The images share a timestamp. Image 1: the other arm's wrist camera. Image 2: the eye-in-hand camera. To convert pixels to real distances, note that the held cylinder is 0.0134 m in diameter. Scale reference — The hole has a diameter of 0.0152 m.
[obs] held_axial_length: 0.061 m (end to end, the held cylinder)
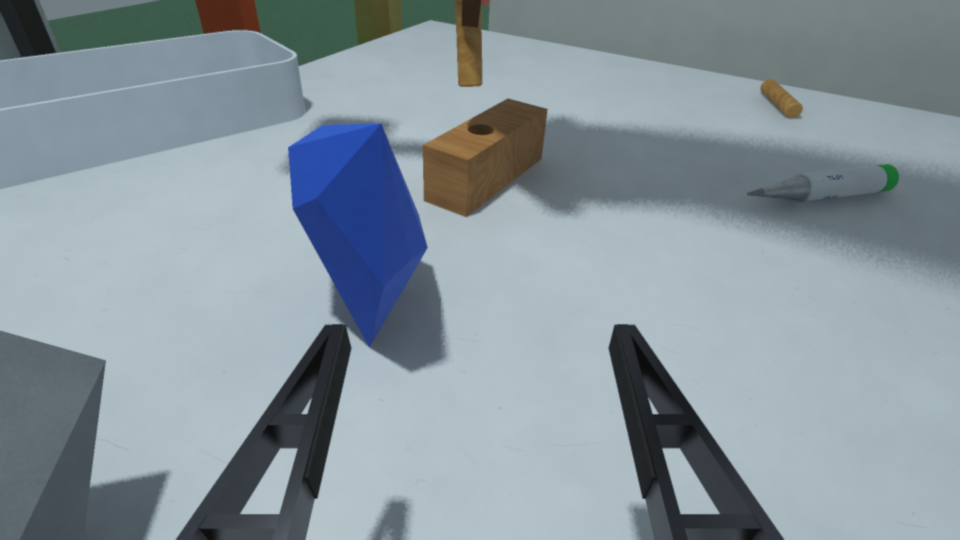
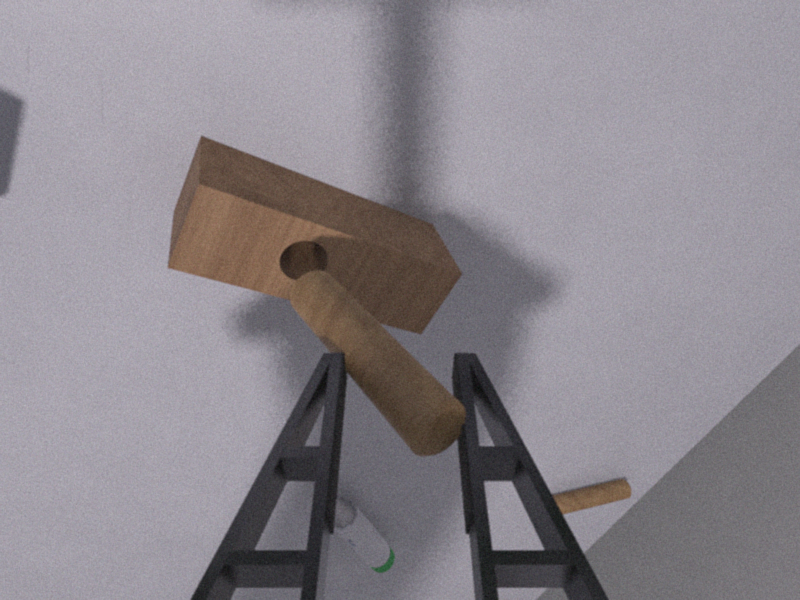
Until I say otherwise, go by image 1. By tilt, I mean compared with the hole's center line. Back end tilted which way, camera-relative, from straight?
Away from the camera.
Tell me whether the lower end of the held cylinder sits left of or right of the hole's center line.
left
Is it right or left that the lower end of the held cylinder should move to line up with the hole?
right
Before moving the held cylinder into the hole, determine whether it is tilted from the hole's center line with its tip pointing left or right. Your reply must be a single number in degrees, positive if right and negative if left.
4
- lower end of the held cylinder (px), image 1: (470, 86)
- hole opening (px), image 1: (480, 129)
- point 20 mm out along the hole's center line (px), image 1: (482, 94)
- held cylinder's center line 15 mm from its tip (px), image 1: (469, 56)
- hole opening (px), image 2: (303, 261)
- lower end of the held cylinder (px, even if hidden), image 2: (311, 290)
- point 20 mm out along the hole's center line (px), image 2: (312, 300)
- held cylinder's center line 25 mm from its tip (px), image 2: (354, 338)
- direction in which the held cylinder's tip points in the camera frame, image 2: [-0.53, -0.46, 0.71]
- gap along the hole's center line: 24 mm
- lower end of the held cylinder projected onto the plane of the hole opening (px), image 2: (300, 243)
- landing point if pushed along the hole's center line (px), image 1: (469, 129)
